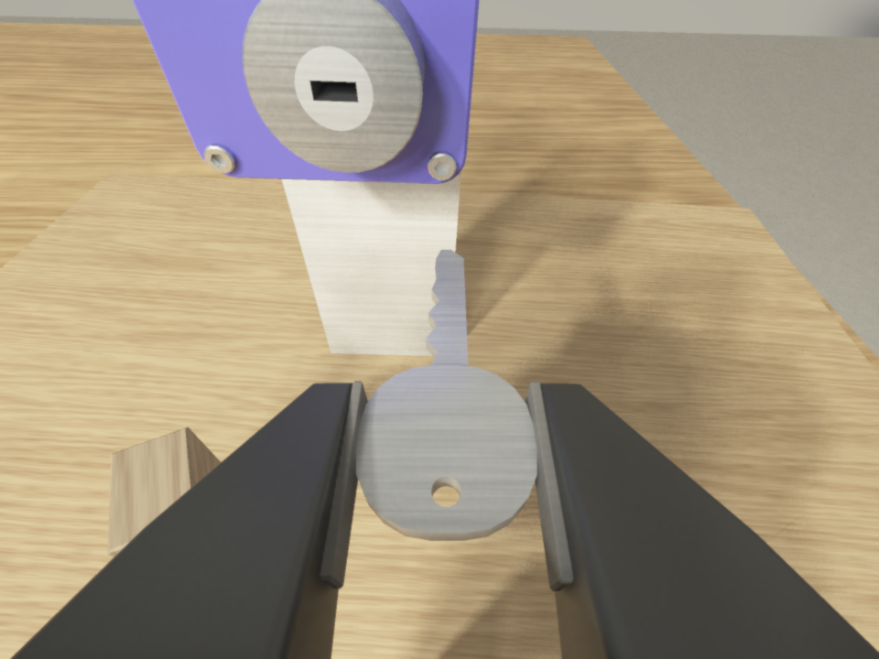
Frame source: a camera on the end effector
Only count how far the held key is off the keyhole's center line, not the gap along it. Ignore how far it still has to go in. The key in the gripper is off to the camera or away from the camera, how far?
Away from the camera, 26 mm.

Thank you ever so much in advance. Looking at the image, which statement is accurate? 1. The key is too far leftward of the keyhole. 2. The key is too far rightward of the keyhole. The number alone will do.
2

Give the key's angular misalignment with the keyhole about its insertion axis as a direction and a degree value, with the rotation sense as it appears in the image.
anticlockwise 2 deg

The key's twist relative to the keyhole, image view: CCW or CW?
CCW
